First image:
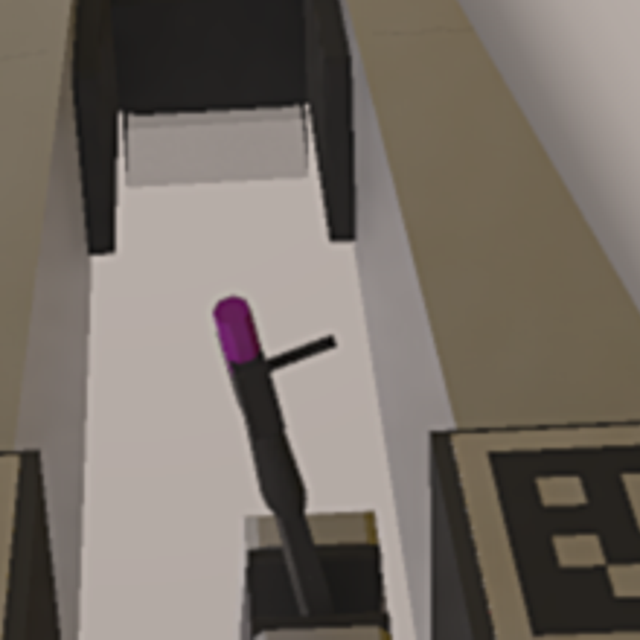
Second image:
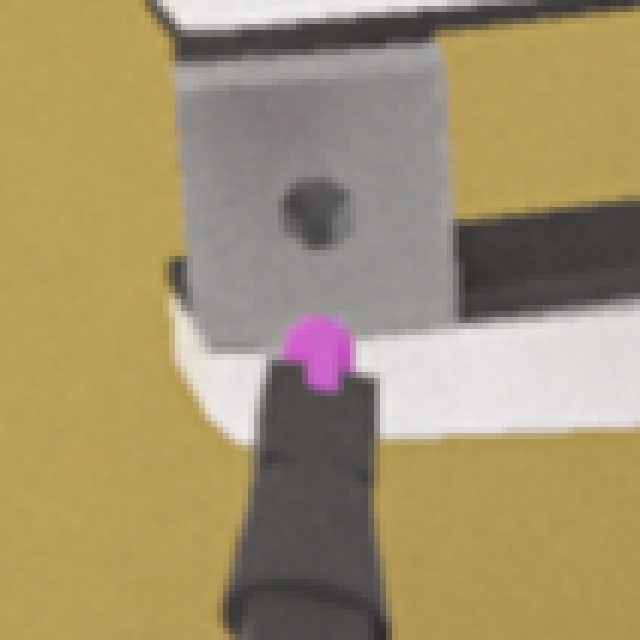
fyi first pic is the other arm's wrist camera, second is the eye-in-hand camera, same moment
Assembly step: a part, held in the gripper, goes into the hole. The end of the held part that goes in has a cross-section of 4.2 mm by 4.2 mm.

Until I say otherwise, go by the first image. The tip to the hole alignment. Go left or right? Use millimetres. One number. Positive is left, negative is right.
1
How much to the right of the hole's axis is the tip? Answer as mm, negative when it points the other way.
1
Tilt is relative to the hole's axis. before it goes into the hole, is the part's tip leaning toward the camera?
yes
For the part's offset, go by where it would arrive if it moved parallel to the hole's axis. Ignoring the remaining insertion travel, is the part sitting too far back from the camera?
Yes.
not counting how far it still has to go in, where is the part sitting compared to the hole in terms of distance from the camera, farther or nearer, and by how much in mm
farther, 1 mm
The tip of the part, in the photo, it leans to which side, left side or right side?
left
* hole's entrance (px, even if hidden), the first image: (214, 125)
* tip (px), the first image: (231, 309)
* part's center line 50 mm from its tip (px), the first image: (305, 568)
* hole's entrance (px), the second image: (317, 213)
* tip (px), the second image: (318, 347)
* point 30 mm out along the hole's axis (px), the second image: (335, 349)
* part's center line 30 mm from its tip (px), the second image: (307, 593)
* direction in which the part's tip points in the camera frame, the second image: [0.07, -0.55, 0.84]
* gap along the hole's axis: 27 mm
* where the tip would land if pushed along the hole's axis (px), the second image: (303, 223)
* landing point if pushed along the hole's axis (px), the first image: (219, 118)
